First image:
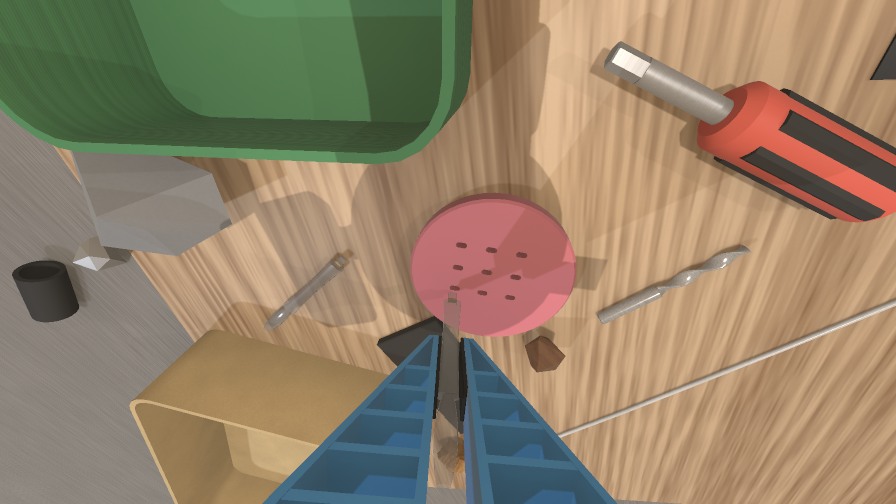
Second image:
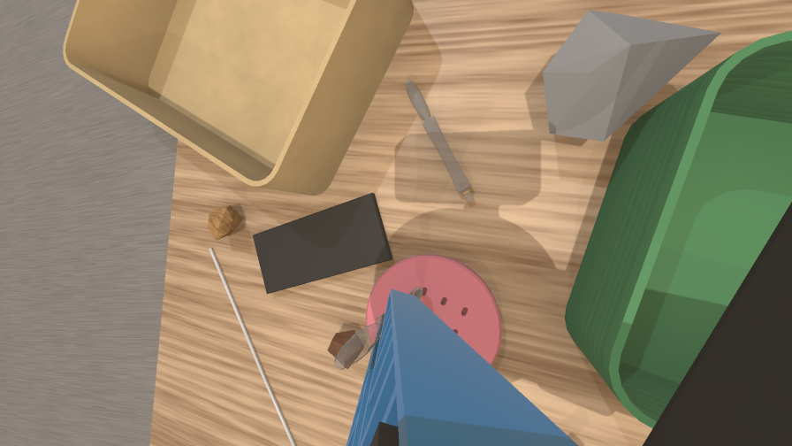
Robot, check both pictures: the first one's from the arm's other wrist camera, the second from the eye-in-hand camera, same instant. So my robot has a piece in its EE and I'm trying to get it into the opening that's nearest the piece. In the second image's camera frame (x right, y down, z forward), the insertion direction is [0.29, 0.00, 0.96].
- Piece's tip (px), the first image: (452, 293)
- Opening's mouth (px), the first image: (454, 288)
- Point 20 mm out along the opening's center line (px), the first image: (449, 318)
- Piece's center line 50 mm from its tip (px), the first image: (447, 403)
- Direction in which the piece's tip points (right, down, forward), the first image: [0.04, -0.58, 0.82]
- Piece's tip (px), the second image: (421, 290)
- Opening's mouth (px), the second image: (424, 291)
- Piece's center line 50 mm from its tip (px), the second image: (376, 330)
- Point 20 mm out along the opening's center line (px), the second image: (415, 302)
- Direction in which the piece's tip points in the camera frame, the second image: [0.39, -0.06, 0.92]
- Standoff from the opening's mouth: 0.23 cm
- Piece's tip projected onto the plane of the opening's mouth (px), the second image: (421, 289)
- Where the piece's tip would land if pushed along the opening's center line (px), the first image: (453, 290)
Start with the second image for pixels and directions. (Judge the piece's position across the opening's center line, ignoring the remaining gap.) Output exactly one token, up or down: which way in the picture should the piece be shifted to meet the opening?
down
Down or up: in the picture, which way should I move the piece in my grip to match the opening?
down
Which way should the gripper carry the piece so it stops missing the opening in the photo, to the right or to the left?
It should carry it to the right.
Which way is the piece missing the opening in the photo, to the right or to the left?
It's missing it to the left.
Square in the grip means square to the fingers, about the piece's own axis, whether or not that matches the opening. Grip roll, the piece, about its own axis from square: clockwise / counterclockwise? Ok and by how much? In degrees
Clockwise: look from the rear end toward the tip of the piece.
Can't tell exactly from this view: probably between 14.0 degrees clockwise and 18.0 degrees counterclockwise. I'd look again from closer, or from another side.
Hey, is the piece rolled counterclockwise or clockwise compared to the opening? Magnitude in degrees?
Can't tell exactly from this view: somewhere between 18.0 degrees clockwise and 14.0 degrees counterclockwise. I'd look again from closer, or from another side.
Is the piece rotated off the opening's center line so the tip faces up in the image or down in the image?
Up
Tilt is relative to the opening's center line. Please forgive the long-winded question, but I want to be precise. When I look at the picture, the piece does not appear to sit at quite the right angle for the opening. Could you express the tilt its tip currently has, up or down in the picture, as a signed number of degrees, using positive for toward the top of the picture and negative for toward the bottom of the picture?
+3.0°
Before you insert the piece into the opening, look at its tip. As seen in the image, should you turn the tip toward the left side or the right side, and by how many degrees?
The left side, 6.2 degrees
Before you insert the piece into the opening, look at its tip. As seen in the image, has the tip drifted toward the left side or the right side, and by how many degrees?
The right side, 6.2 degrees
